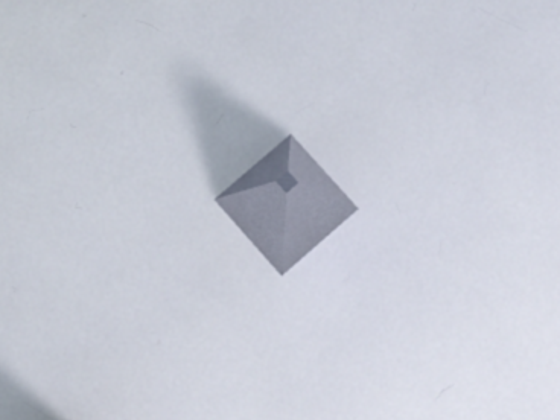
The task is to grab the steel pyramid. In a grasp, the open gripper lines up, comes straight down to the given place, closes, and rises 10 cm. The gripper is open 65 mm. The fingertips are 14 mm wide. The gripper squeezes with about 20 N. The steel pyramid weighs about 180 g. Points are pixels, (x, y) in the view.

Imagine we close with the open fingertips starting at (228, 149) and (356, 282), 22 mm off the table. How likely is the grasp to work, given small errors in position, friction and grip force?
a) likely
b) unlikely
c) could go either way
a
